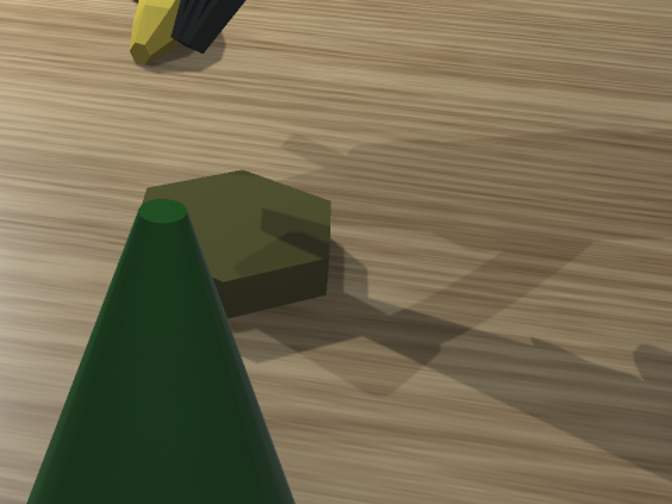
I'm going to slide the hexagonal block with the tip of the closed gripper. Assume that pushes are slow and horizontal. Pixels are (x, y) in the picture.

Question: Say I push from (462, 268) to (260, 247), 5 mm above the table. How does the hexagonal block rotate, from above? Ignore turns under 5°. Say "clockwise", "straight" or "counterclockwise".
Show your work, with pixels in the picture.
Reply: In the picture, it goes mostly left.
The center of mass is at (233, 239). Projected to the push's height, it's at (233, 245).
The push's line passes through the center of mass.
Pushing left, through the center of mass, slides it with almost no turn.
Answer: straight
